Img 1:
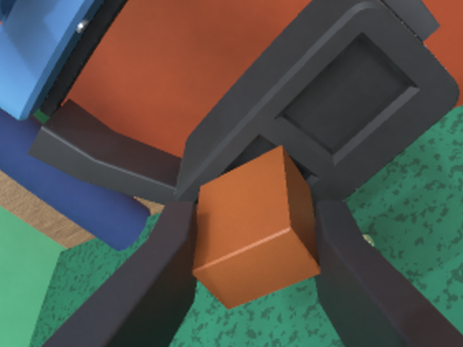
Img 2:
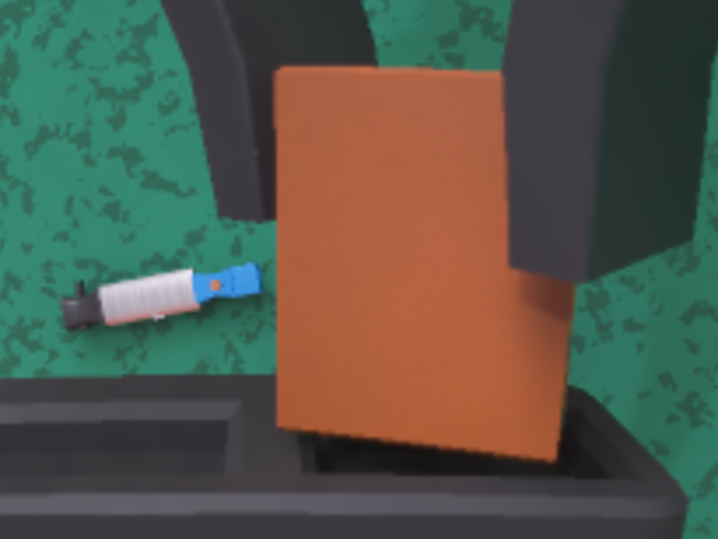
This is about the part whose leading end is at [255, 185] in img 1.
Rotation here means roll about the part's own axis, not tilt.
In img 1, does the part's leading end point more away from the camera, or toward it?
Away
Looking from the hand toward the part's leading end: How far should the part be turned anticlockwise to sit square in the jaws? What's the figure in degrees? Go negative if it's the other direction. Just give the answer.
-31
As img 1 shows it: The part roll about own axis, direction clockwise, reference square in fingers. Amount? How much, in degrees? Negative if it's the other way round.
-31
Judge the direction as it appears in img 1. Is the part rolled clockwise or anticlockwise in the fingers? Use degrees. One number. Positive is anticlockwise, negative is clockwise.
31
